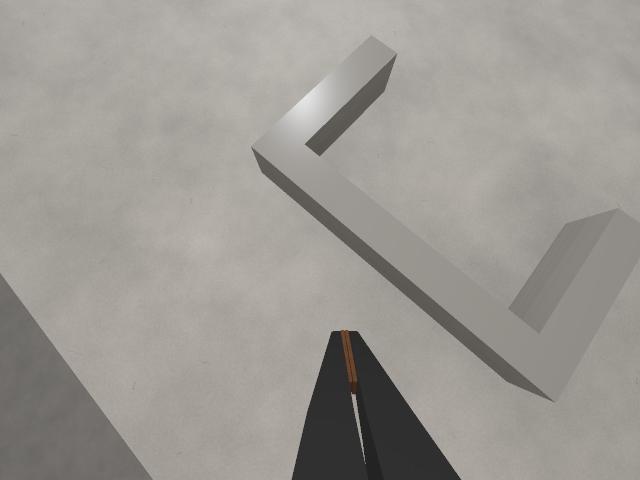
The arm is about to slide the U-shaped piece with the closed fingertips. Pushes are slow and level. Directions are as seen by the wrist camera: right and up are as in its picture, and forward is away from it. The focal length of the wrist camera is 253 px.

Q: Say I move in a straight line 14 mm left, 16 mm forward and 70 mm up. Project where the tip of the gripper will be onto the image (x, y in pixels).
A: [310, 177]

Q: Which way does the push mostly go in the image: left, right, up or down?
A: up

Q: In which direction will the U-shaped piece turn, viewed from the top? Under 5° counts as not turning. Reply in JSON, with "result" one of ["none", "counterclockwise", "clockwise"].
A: {"result": "clockwise"}
